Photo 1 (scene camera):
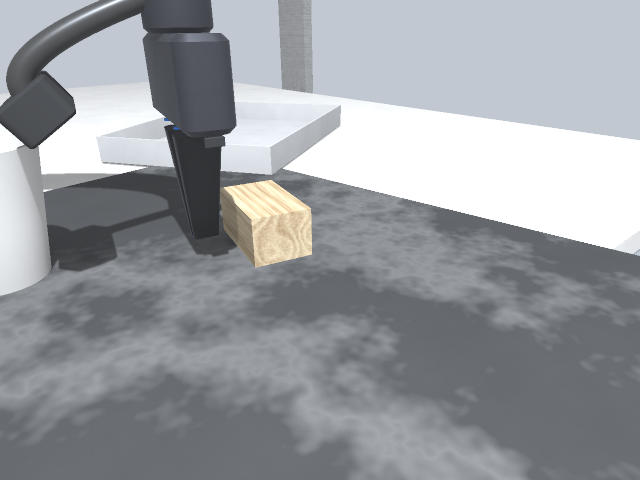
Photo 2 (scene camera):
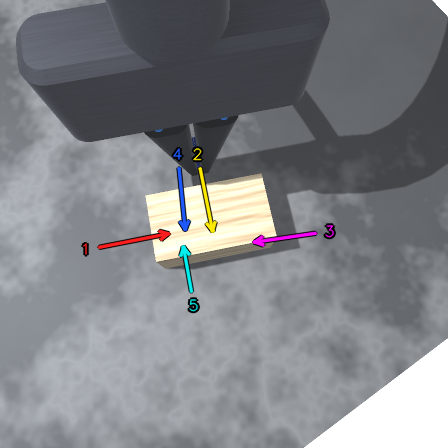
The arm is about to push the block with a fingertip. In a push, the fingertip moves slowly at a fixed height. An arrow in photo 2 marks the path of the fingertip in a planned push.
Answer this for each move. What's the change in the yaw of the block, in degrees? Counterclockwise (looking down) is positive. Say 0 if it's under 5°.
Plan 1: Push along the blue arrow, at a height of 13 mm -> 29
